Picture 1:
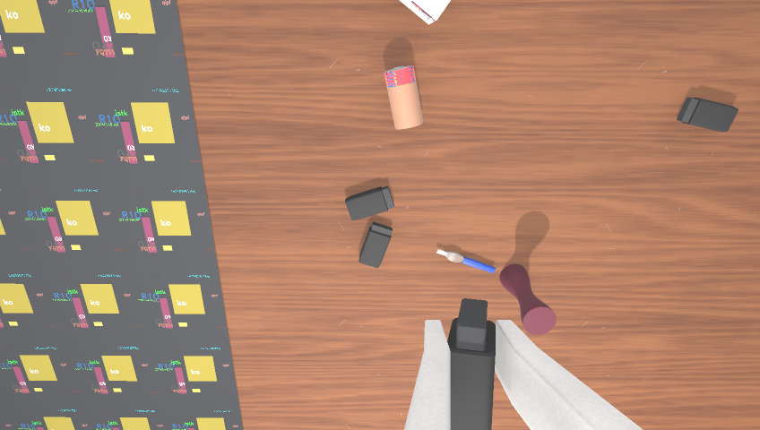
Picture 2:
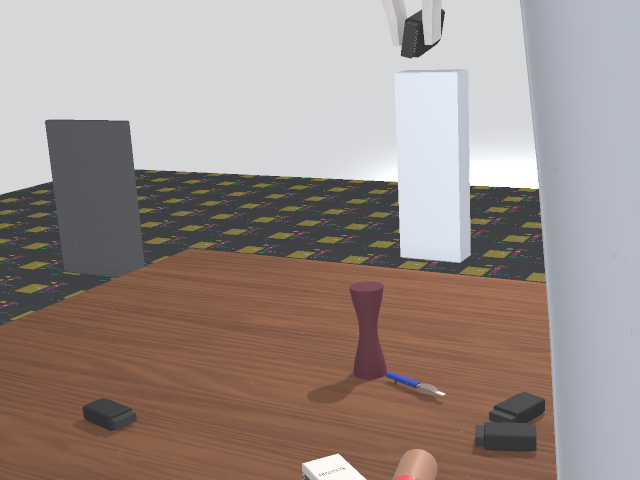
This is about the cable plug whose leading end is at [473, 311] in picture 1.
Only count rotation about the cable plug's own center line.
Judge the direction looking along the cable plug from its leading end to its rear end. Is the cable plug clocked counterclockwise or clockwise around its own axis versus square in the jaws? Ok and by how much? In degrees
clockwise, 15°

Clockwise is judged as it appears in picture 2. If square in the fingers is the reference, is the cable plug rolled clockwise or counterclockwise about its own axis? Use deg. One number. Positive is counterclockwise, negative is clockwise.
-15

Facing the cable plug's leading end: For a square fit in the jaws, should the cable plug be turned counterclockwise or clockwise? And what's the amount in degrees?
counterclockwise, 15°
